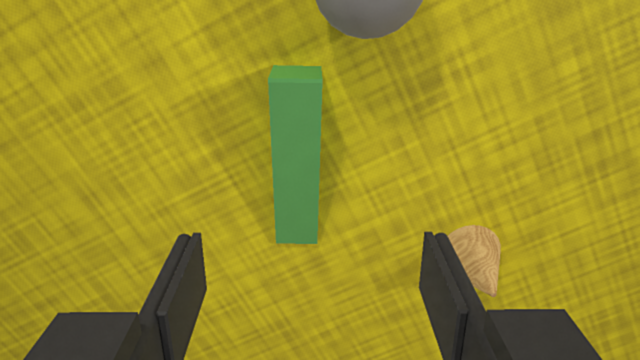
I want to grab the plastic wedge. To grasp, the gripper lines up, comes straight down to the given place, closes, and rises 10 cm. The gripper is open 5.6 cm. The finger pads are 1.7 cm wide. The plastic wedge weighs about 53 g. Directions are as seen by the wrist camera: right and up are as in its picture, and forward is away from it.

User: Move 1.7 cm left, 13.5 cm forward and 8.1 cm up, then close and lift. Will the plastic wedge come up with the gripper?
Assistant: Yes

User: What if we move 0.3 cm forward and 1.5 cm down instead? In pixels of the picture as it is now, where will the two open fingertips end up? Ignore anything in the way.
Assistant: [207, 316] and [418, 315]
